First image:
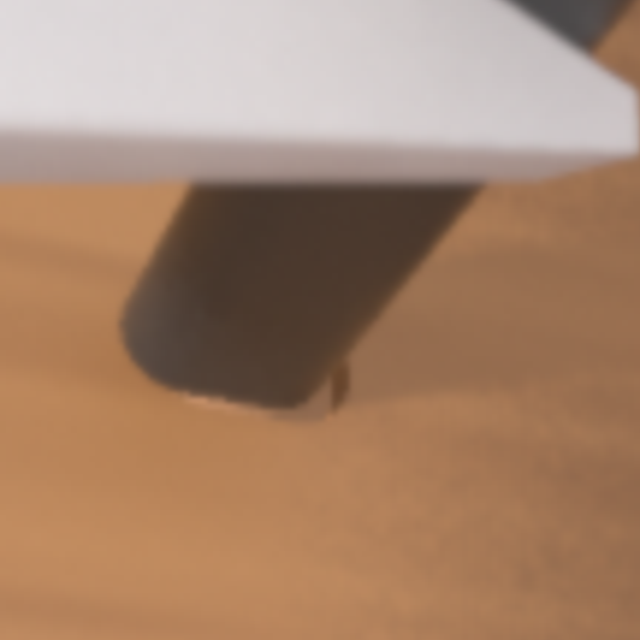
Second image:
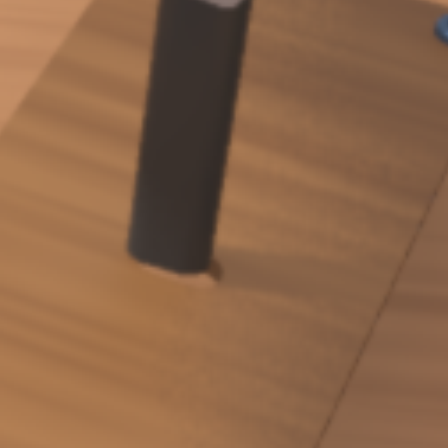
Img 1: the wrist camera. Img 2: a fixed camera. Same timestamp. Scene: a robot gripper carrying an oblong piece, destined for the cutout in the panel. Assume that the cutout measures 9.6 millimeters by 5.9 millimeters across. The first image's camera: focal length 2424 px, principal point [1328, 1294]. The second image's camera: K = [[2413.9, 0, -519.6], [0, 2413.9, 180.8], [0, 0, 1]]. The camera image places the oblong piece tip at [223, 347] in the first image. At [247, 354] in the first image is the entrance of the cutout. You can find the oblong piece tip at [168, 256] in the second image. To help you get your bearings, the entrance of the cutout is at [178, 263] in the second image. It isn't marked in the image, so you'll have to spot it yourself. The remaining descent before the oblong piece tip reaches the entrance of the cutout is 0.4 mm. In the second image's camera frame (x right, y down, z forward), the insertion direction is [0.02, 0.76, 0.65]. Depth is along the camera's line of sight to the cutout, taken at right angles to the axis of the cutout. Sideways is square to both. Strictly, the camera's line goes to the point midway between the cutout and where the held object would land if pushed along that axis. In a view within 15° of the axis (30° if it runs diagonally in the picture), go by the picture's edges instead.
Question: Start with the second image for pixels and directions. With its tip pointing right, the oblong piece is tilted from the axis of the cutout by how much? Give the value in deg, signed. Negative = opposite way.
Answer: 3

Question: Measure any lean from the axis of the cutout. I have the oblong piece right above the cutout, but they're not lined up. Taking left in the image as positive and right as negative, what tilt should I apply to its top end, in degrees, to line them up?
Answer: -3°

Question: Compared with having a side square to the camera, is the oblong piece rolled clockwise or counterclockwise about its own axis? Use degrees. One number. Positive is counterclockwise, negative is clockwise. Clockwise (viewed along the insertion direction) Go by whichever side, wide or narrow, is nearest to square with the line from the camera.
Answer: -14

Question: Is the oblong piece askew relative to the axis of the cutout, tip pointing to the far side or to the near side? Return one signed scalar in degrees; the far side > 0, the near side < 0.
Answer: -1

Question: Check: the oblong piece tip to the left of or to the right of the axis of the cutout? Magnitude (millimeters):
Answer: Left, 1.2 mm
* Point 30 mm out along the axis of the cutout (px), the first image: [469, 122]
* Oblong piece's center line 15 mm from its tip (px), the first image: [299, 236]
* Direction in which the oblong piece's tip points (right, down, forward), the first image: [-0.59, 0.00, 0.81]
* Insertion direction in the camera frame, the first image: [-0.63, 0.00, 0.77]
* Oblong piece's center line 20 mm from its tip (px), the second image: [189, 109]
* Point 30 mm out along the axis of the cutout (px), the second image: [228, 42]
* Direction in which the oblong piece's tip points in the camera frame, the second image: [0.07, 0.78, 0.62]
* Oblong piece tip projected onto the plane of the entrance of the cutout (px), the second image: [167, 259]
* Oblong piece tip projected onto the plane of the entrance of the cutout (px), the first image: [221, 349]
